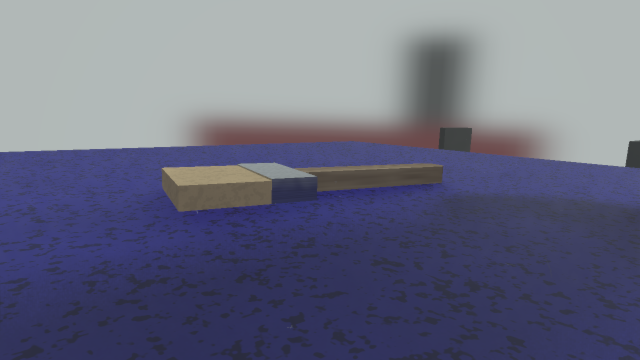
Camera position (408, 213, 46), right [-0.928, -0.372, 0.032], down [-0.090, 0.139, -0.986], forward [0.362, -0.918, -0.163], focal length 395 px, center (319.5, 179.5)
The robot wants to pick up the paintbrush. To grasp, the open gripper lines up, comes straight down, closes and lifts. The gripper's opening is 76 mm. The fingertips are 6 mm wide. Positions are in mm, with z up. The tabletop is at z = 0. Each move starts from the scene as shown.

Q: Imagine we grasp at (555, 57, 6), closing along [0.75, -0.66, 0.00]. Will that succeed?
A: No

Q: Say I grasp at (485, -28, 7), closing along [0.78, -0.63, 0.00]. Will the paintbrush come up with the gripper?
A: Yes

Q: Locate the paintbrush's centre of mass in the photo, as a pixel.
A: (290, 180)

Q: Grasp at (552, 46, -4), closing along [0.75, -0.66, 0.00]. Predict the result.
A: A finger hits the table on the way in.

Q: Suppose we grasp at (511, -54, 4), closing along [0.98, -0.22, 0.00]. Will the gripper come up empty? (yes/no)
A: yes

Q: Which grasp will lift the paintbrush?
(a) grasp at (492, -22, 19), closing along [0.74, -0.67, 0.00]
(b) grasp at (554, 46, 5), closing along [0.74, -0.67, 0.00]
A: (b)

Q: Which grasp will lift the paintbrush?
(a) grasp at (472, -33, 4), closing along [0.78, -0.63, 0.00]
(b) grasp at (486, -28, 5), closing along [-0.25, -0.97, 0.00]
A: (a)

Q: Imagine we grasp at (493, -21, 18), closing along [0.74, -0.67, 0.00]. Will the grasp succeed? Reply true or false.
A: false
